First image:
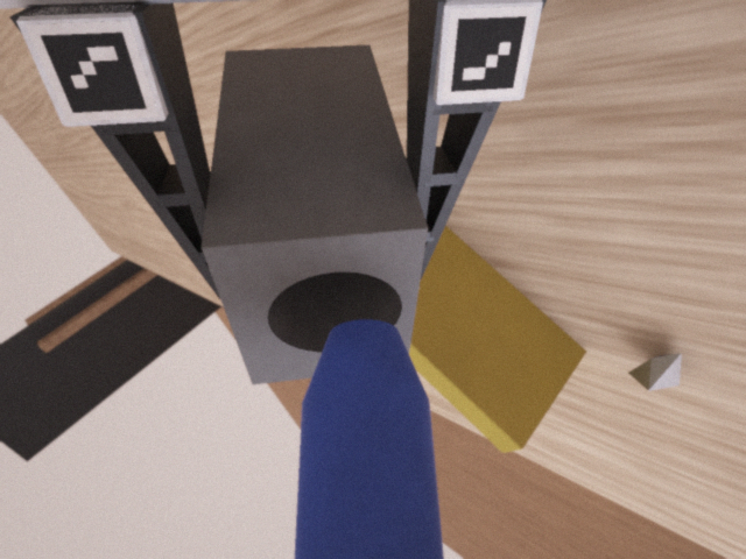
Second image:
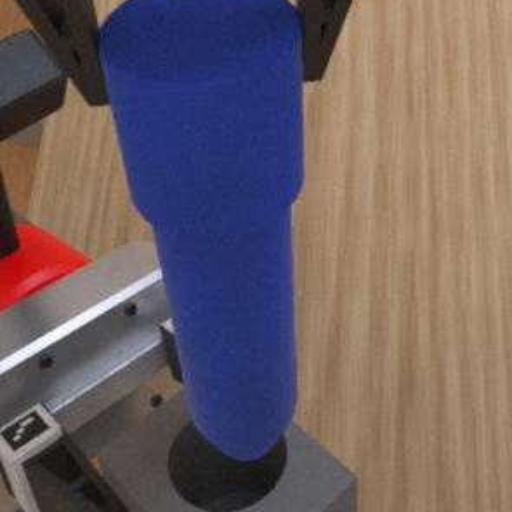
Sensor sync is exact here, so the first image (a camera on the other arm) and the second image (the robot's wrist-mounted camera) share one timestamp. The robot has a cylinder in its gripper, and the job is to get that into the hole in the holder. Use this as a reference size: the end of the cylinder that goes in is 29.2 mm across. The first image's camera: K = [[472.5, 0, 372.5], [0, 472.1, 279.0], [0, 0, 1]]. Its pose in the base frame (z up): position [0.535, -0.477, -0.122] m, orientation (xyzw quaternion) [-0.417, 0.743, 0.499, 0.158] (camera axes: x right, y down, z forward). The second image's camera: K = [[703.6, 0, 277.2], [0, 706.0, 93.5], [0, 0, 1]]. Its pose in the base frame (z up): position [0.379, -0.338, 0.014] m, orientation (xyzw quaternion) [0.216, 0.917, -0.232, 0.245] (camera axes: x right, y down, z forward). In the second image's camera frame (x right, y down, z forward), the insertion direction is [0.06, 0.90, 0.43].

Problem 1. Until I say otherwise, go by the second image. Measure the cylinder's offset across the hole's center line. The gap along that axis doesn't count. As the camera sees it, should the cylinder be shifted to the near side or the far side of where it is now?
the near side
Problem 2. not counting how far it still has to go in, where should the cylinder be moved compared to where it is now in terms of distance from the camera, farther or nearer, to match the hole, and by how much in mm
nearer, 2 mm
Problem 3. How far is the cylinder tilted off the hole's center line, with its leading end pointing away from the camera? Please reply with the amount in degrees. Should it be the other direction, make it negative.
11
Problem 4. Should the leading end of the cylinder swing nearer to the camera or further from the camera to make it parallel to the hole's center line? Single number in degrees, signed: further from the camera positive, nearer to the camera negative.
-11
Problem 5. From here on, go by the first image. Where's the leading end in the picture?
[364, 335]
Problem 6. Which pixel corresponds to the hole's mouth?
[336, 316]
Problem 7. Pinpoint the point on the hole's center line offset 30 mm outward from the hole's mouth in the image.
[349, 430]
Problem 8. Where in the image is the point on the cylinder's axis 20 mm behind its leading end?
[366, 415]
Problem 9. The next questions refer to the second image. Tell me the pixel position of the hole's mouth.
[227, 454]
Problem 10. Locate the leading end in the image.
[247, 429]
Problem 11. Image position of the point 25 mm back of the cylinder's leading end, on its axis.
[241, 380]
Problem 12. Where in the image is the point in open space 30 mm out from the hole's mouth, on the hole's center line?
[217, 377]
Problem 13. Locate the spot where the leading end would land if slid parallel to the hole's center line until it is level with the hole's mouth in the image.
[248, 443]
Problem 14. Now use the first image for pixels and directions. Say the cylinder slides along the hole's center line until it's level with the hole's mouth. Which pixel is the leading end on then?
[361, 317]
